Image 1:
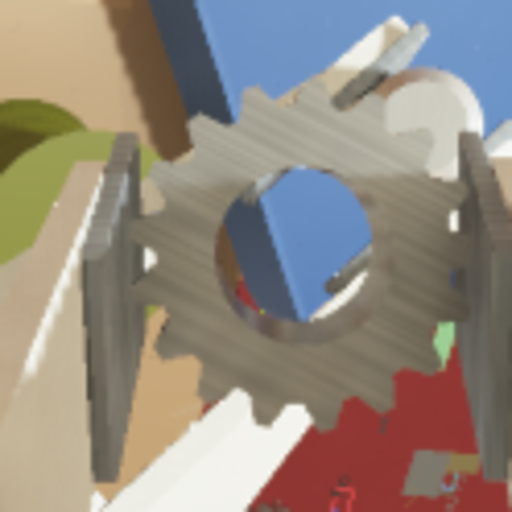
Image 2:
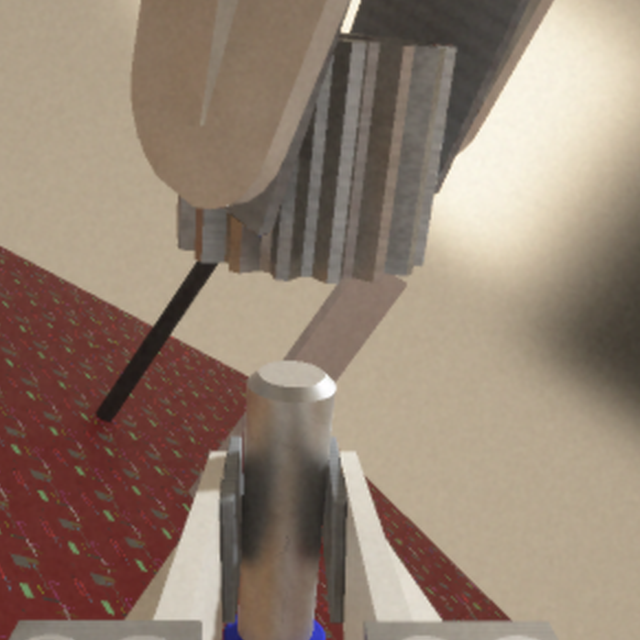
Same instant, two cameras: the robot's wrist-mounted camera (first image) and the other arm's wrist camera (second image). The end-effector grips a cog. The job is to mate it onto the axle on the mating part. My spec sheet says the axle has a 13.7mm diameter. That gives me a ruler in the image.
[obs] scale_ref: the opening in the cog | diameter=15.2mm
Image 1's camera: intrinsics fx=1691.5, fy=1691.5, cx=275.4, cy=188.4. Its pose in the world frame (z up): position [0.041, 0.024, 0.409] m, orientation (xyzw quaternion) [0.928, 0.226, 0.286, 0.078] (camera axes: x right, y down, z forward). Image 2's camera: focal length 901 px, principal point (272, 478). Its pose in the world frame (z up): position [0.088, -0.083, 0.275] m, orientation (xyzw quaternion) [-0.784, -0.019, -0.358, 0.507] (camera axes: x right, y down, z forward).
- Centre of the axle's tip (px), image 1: (423, 126)
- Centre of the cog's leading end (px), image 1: (294, 244)
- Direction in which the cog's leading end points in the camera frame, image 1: [-0.03, -0.01, 1.00]
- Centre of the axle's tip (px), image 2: (292, 373)
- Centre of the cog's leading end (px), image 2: (300, 248)
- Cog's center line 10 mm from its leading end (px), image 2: (307, 162)
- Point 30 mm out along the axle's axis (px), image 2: (305, 171)
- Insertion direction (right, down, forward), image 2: [-0.05, 0.87, 0.50]
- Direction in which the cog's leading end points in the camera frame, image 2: [-0.08, 0.88, 0.47]
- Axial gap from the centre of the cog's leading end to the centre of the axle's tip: 25 mm
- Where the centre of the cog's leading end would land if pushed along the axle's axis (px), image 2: (287, 429)
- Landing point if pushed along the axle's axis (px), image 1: (295, 234)

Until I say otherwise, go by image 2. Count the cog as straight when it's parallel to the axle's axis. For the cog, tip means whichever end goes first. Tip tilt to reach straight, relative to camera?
2° away from the camera.

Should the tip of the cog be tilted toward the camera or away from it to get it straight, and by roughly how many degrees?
Away from the camera, 2°

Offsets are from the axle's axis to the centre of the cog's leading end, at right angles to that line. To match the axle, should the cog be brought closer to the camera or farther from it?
Farther

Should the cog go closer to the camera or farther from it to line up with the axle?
Farther

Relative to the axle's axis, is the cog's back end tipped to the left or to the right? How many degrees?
1 deg right

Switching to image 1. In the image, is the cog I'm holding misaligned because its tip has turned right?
No

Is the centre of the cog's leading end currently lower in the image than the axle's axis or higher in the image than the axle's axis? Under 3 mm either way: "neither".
Lower
